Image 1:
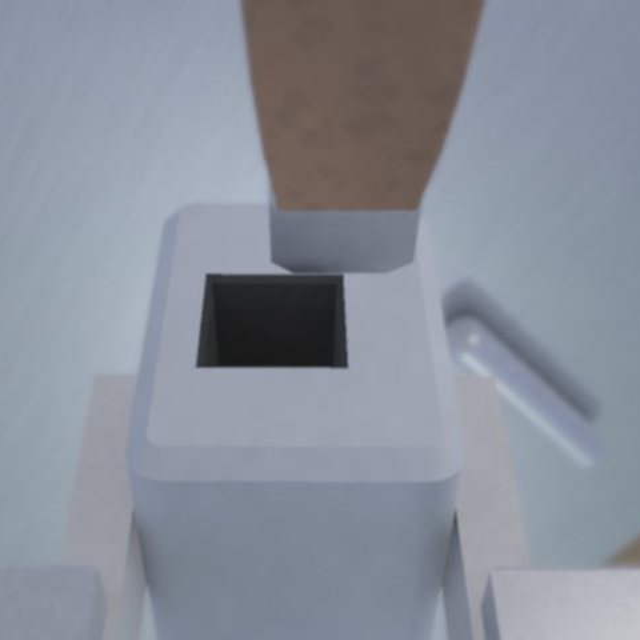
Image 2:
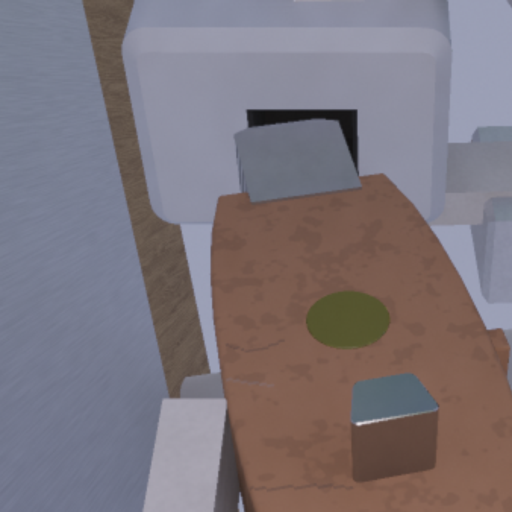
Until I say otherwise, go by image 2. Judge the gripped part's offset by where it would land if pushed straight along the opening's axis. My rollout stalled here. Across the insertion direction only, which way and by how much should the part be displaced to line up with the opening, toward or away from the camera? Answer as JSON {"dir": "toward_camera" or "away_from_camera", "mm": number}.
{"dir": "away_from_camera", "mm": 6.0}
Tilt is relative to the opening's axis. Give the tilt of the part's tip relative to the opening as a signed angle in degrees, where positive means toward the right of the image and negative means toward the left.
-13°
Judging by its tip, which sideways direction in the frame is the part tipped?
Left
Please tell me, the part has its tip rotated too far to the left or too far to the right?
Too far to the left.
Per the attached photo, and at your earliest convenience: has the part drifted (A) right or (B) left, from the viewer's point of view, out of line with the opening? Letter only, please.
B
